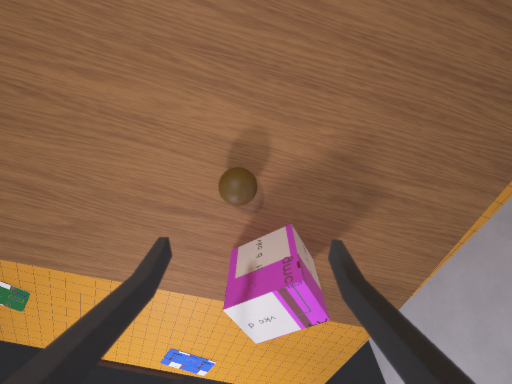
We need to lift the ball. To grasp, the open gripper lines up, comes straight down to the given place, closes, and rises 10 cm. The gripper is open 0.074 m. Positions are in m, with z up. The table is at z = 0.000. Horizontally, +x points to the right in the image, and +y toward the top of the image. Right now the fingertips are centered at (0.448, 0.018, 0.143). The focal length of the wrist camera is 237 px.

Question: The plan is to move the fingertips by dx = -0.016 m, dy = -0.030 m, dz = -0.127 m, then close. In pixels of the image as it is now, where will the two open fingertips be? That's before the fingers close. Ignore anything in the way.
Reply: (201, 183) and (275, 184)

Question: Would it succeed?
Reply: Yes.
